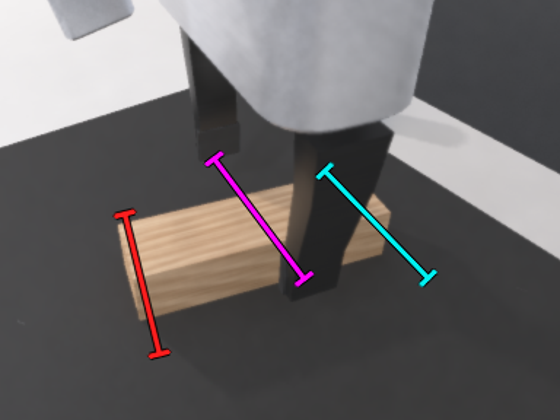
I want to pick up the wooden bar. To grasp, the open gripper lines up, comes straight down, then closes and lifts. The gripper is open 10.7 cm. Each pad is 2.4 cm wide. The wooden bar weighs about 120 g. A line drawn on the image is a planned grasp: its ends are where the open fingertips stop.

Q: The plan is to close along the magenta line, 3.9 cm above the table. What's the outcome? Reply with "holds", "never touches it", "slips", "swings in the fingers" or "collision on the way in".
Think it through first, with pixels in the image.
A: Open fingertips: [214, 158] and [304, 278]
Way in: clear.
Between the pads: nothing. They close 0.7 cm short of it.
Answer: never touches it
